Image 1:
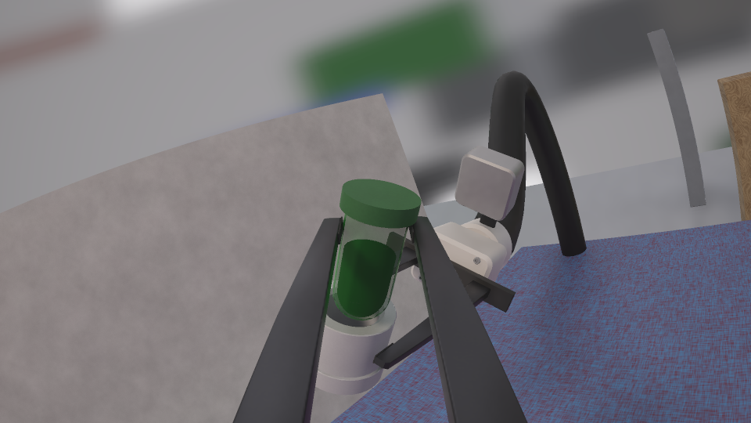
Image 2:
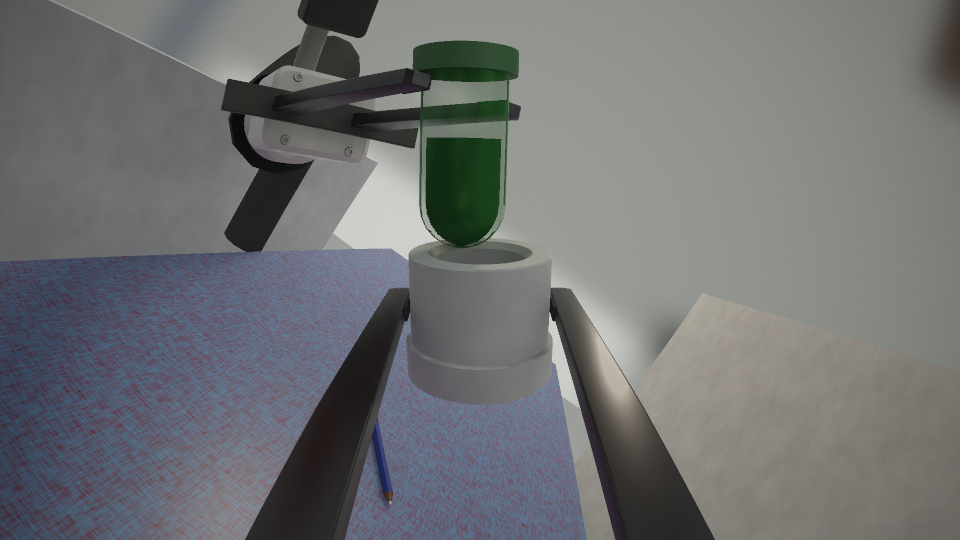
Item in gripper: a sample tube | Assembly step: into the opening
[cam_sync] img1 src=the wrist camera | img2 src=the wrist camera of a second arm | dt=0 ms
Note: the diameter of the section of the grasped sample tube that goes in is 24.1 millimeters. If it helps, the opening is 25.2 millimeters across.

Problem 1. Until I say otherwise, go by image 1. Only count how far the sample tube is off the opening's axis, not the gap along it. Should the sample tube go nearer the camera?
No
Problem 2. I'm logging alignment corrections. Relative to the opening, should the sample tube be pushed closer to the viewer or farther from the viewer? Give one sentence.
It should be pushed farther from the viewer.
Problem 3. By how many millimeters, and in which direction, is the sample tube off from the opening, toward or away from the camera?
5.8 mm toward the camera
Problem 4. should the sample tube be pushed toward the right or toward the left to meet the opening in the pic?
toward the left
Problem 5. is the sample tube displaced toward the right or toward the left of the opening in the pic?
toward the right
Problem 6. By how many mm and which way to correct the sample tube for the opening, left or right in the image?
2.8 mm left
